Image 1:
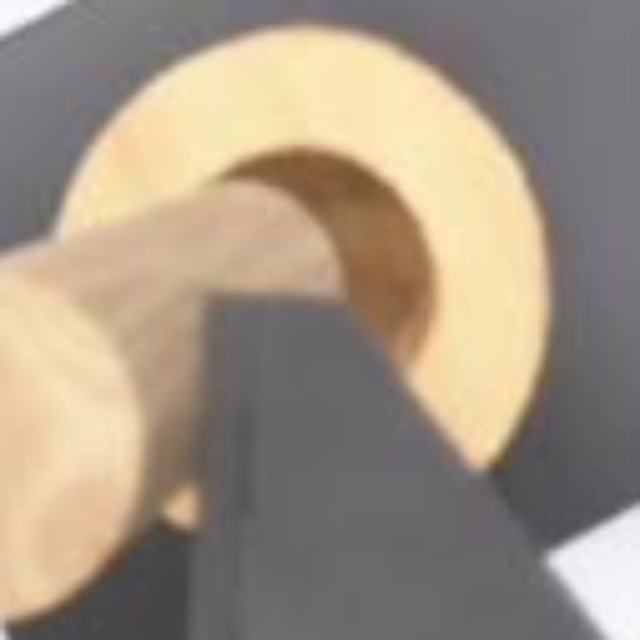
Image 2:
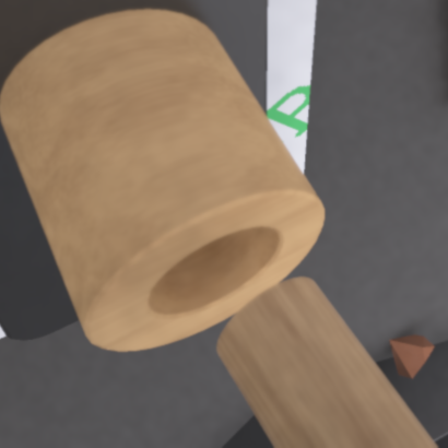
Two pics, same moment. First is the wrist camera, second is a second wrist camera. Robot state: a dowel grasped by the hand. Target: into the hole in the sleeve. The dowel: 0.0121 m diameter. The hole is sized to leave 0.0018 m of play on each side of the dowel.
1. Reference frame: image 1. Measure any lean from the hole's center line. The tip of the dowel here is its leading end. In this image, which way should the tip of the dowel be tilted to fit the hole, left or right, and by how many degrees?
Left, 8 degrees
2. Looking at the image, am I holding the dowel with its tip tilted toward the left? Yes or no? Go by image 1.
No
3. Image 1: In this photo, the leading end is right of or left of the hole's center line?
left
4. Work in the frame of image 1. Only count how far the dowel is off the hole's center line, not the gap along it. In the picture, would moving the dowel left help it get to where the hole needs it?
No
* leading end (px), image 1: (233, 297)
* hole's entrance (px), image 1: (299, 290)
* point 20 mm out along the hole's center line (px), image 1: (292, 327)
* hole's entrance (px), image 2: (219, 272)
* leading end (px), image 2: (269, 318)
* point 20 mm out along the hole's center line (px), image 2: (294, 418)
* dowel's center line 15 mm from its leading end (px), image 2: (340, 423)
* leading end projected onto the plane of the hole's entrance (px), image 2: (234, 253)
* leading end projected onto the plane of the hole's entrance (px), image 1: (239, 282)
